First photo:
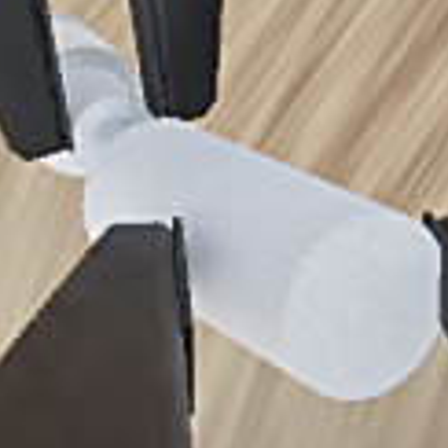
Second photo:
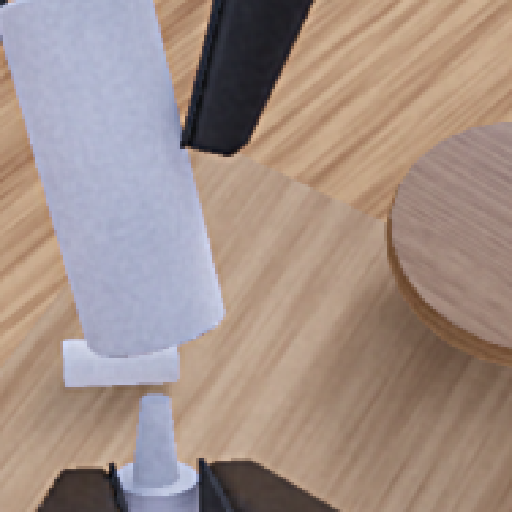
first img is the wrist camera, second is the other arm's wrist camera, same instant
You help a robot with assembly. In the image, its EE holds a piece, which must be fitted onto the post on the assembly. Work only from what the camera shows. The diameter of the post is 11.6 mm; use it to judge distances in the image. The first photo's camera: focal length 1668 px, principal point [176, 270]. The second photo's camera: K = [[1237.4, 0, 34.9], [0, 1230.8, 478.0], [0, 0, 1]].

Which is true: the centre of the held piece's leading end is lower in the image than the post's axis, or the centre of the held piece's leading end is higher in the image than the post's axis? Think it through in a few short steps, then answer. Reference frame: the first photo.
Leading end at [154, 196], post at [136, 162]
Gap along the axis ≈ 8.2 mm
Pushed straight on, it lands at [136, 176]
Its miss has a component of 14.3 px down in the image
Scale that way ≈ 8.88 px/mm
Offset = 14.3 / 8.88 = 1.6 mm
Final answer: Lower
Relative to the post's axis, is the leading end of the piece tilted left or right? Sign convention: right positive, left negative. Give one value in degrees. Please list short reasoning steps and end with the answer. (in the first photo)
Leading end at [154, 196]
30 mm back along its center line: [307, 275]
If it were straight, that would be at [236, 281]
The difference has a component of 73.7 px right
At about 10.74 px/mm, that's 73.7 / 10.74 = 6.9 mm
Its back end leans asin(6.9 / 30) = 13° that way, so its leading end points left
Final answer: -13
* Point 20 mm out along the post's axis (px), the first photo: [183, 210]
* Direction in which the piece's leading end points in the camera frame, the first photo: [-0.47, -0.28, 0.84]
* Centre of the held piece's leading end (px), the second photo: [155, 330]
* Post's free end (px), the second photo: [155, 399]
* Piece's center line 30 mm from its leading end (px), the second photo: [91, 78]
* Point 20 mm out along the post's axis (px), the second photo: [153, 237]
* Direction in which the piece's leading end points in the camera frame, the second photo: [0.27, 0.88, 0.38]
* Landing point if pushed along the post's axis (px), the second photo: [156, 394]
